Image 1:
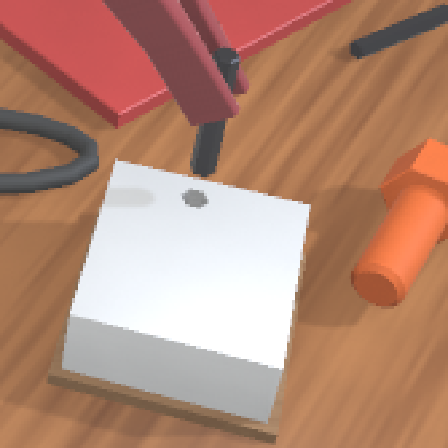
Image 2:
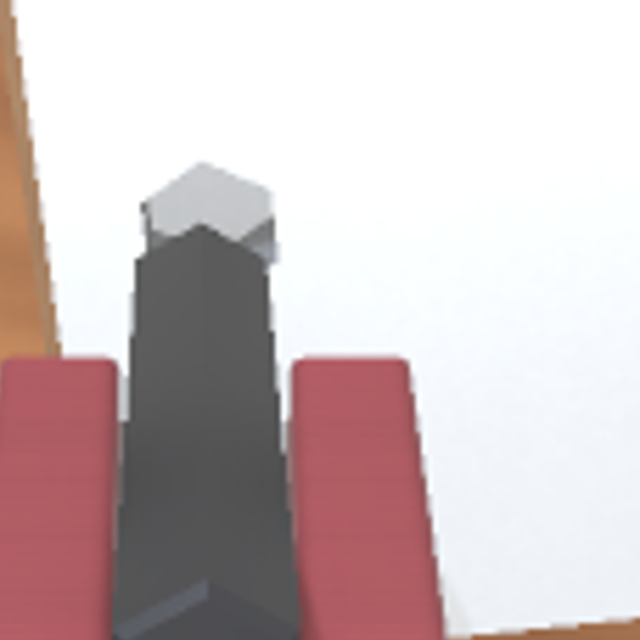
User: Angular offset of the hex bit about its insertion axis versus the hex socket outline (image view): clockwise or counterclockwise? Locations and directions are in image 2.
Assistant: clockwise

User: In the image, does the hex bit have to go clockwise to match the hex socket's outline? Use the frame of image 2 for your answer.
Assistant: No.
